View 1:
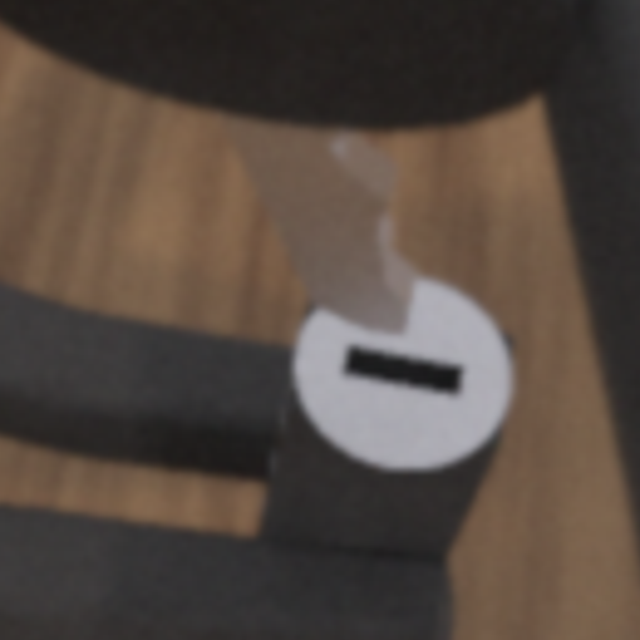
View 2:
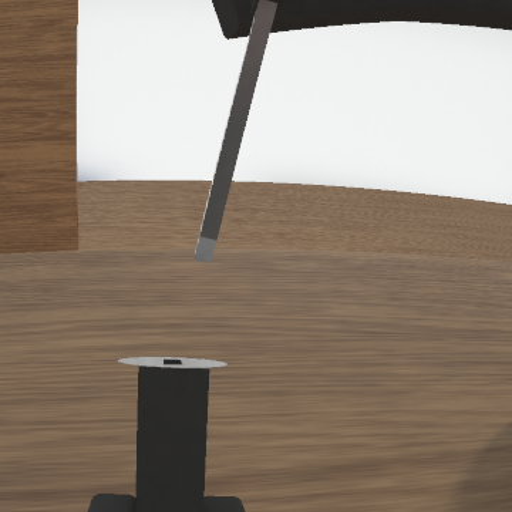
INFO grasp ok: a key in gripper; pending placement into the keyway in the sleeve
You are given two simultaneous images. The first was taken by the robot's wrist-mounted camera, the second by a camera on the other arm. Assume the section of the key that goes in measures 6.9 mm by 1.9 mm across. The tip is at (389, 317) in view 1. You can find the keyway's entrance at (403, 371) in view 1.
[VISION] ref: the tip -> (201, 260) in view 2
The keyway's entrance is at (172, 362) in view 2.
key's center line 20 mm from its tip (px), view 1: (331, 180)
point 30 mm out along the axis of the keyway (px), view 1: (488, 112)
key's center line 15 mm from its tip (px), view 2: (233, 132)
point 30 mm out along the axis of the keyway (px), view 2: (184, 114)
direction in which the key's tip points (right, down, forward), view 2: [-0.23, 0.90, 0.37]
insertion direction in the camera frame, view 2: [-0.04, 0.99, 0.16]
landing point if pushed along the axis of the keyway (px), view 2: (197, 364)
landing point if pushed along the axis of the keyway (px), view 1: (362, 405)
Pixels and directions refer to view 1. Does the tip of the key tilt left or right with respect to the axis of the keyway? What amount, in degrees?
12.4° right
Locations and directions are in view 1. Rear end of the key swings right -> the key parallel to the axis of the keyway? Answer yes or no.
yes
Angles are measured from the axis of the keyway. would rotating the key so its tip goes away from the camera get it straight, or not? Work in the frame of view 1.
no
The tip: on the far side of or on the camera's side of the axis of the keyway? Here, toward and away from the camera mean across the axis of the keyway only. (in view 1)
camera's side
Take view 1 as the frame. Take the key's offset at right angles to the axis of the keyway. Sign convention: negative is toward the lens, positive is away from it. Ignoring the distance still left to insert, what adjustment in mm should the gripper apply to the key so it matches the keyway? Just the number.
3.0
